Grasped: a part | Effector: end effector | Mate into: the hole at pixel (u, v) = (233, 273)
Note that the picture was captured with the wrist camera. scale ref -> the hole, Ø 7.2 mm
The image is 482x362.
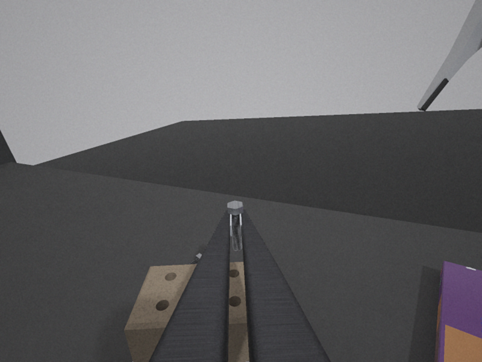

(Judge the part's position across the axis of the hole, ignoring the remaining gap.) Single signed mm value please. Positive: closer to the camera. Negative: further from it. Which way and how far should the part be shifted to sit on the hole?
9.5
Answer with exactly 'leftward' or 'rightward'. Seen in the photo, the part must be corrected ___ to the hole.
leftward
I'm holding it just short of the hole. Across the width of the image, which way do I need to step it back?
To the left.
